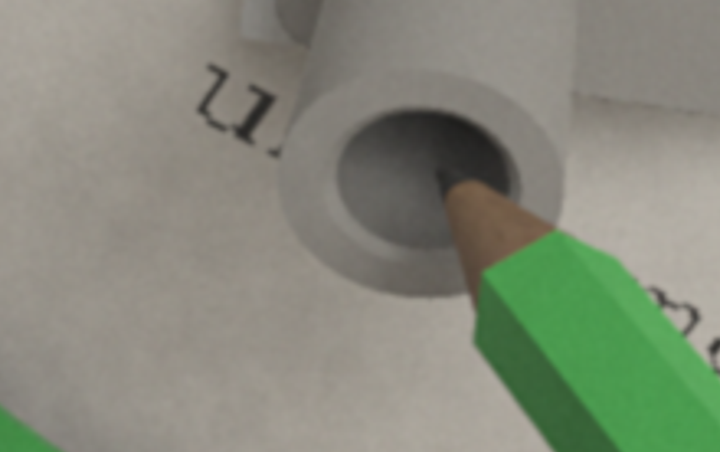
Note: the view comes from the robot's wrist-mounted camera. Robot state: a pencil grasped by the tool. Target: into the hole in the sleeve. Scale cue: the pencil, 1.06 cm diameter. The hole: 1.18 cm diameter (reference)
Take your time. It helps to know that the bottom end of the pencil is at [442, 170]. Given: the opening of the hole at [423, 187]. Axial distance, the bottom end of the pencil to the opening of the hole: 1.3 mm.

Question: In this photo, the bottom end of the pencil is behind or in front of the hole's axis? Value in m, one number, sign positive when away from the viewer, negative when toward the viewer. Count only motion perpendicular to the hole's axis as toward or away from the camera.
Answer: -0.002
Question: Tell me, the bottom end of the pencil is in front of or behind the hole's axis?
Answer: in front
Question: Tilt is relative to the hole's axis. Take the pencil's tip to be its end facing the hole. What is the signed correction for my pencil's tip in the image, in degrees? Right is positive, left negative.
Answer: 25.5°
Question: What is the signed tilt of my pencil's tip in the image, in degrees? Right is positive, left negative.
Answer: -25.5°
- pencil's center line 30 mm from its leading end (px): [628, 403]
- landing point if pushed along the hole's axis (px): [443, 161]
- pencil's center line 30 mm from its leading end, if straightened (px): [398, 436]
